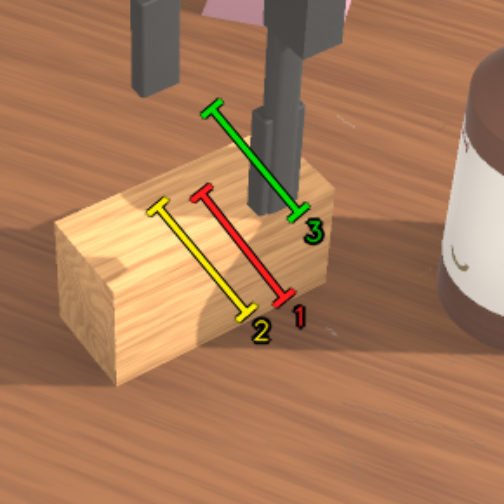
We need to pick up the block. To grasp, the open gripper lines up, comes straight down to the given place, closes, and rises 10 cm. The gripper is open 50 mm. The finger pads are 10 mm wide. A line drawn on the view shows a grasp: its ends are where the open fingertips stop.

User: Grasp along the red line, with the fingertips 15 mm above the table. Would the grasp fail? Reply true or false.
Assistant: false
